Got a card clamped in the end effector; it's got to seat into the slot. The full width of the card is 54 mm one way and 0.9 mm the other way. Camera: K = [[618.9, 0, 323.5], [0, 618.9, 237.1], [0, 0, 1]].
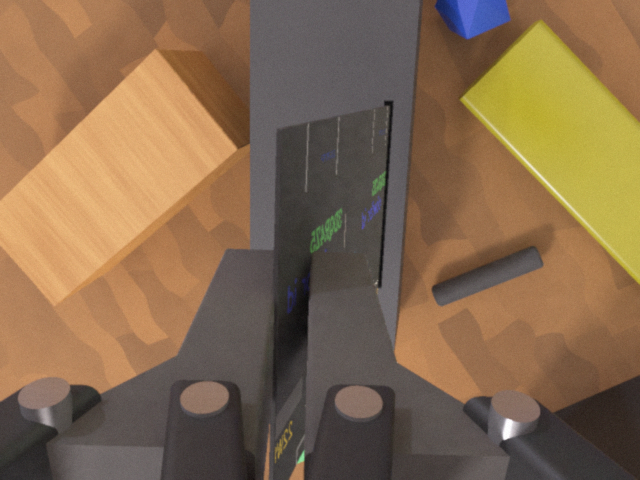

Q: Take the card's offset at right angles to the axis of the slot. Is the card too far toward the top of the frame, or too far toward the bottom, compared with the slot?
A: Too far toward the top

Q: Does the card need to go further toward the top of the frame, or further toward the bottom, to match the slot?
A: Further toward the bottom

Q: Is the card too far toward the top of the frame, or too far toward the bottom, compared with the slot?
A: Too far toward the top

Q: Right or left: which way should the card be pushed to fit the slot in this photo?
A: It should be pushed to the left.

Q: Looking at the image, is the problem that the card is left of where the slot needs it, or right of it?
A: It's right of it.

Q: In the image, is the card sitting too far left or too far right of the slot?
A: Right

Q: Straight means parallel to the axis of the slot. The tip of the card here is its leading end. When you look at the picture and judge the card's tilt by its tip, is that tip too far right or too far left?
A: The tip is too far right.

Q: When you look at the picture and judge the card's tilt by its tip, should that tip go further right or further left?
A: The tip should go further left.

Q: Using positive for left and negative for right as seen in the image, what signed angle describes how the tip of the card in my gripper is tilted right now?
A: -5°

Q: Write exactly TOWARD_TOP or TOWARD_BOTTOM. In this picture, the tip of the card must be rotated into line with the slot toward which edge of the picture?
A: TOWARD_TOP

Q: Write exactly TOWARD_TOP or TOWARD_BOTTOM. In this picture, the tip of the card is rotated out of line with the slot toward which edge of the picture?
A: TOWARD_BOTTOM

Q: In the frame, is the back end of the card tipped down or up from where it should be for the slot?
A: up
